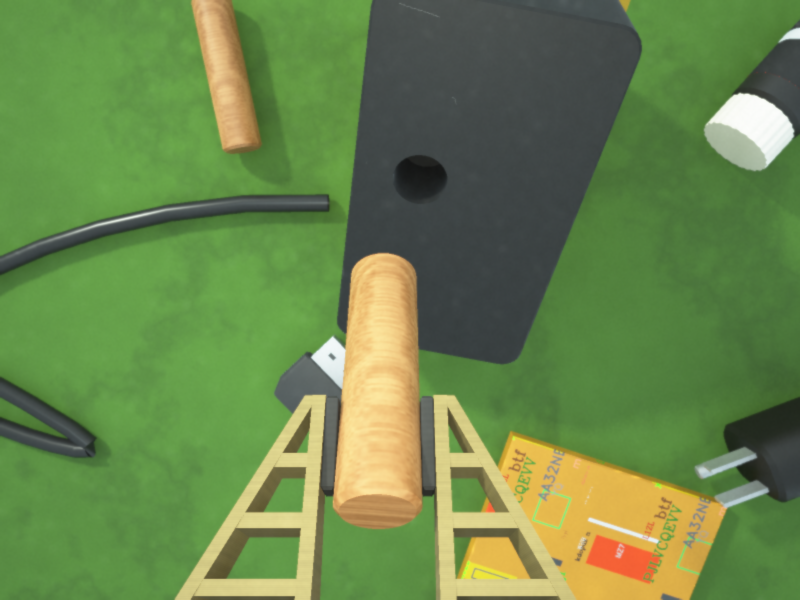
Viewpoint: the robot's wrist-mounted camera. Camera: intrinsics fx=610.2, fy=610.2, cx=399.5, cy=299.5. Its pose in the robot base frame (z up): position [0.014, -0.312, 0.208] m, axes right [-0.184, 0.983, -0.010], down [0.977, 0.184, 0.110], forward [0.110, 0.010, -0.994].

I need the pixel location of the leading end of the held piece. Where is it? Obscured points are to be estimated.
[383, 274]
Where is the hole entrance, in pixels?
[420, 180]
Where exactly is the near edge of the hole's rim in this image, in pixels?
[425, 155]
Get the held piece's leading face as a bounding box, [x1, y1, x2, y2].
[355, 253, 411, 294]
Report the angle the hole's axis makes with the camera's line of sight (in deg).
30°
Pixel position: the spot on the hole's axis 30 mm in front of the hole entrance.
[407, 249]
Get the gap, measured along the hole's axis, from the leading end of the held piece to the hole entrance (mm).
39.6 mm
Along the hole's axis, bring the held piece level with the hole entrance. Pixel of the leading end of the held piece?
[404, 178]
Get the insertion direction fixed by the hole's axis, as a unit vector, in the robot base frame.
[-0.57, 0.00, -0.82]
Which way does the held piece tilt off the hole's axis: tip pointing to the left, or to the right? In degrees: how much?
Left, 7°
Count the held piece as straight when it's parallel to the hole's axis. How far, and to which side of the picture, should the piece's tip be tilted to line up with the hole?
7° to the right
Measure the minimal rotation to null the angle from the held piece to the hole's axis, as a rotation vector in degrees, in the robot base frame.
[6, -4, -4]
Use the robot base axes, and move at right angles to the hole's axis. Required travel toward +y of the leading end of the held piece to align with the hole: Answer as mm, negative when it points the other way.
+3.9
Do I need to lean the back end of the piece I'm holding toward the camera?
Yes.
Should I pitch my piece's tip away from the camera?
Yes.
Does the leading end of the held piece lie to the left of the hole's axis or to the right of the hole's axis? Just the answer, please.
Left
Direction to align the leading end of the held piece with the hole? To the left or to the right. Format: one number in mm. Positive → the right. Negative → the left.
+3.9
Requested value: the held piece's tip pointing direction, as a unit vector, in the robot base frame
[-0.62, -0.12, -0.77]
